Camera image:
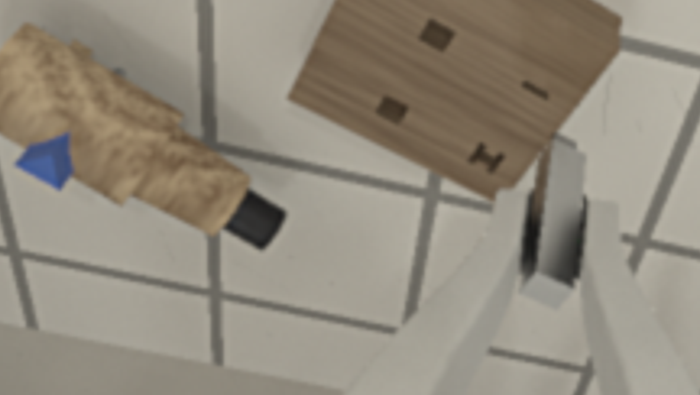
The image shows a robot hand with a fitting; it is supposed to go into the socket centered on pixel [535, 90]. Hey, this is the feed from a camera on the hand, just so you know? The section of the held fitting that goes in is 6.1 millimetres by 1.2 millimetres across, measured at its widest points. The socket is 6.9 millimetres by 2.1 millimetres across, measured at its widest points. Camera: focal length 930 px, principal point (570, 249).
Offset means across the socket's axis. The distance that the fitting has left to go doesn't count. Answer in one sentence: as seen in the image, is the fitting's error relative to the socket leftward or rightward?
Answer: Its error is rightward.

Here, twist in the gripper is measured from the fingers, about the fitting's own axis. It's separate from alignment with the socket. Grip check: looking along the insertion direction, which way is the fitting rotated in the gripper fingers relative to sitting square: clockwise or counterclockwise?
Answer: Clockwise

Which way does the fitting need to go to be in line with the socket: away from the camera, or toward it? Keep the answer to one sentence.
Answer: It needs to go toward the camera.

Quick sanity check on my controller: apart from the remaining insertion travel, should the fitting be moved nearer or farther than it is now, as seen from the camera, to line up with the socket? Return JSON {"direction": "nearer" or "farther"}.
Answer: {"direction": "nearer"}

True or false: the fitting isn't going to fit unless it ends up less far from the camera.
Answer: True
